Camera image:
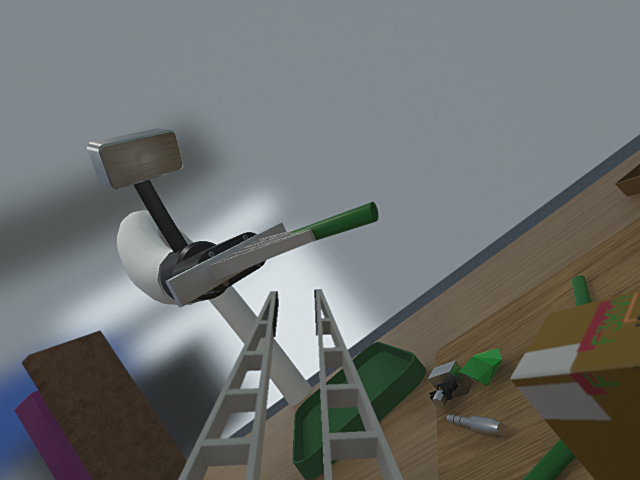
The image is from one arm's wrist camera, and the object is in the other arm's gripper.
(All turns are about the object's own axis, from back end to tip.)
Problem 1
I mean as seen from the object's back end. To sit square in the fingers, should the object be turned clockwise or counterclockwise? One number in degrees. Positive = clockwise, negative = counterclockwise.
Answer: 27
